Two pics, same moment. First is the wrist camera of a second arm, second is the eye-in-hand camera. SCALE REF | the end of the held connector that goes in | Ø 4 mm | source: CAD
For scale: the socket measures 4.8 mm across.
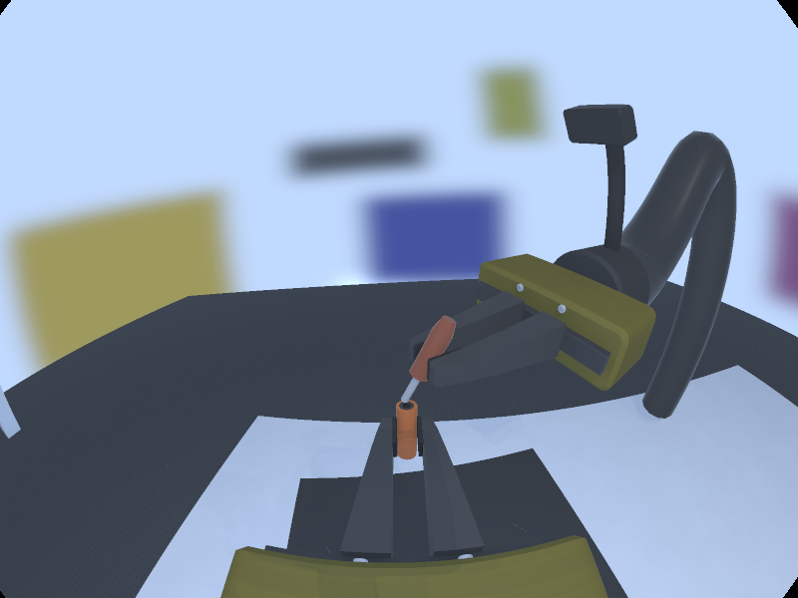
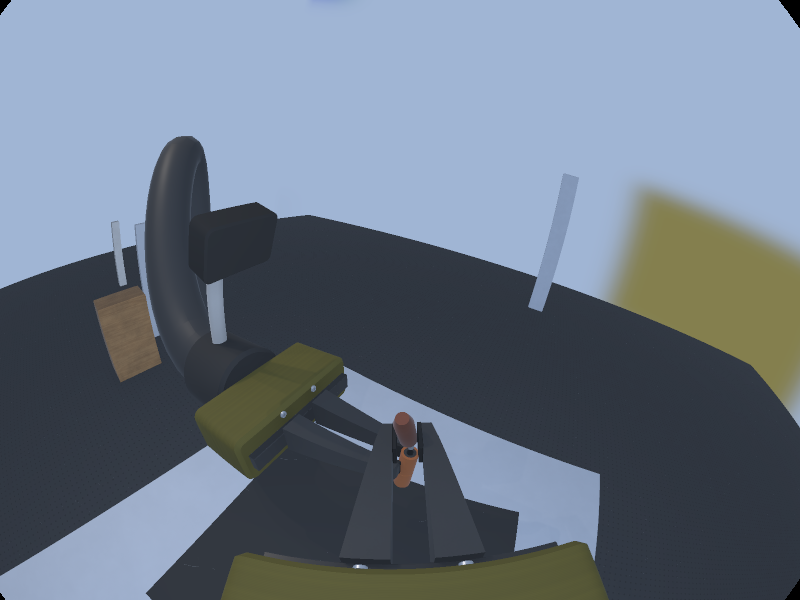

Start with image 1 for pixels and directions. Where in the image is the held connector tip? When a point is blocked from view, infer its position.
[403, 401]
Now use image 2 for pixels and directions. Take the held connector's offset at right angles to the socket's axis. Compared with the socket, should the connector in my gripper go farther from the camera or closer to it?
It should go closer to the camera.
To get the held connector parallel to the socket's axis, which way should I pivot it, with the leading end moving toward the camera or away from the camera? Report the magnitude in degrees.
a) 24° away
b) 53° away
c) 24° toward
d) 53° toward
c
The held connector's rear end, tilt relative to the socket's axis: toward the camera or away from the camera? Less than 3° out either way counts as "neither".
Toward
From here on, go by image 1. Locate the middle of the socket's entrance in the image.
[406, 405]
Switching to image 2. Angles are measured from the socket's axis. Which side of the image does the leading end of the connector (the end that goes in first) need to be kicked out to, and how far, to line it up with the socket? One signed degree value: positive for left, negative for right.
9°
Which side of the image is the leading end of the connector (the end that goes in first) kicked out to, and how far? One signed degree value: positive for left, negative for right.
-9°
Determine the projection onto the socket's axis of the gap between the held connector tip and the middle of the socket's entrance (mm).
4 mm
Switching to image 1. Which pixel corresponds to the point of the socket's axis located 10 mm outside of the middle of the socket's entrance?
[406, 389]
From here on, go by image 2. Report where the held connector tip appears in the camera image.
[411, 447]
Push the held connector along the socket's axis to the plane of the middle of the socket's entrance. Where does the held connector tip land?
[410, 450]
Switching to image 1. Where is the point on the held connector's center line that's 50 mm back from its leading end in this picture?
[449, 320]
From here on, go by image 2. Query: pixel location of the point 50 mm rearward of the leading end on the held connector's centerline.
[402, 418]
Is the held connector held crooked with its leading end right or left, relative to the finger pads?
Right
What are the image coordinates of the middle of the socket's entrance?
[410, 452]
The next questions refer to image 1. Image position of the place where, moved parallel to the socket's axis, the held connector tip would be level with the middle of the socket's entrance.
[403, 406]
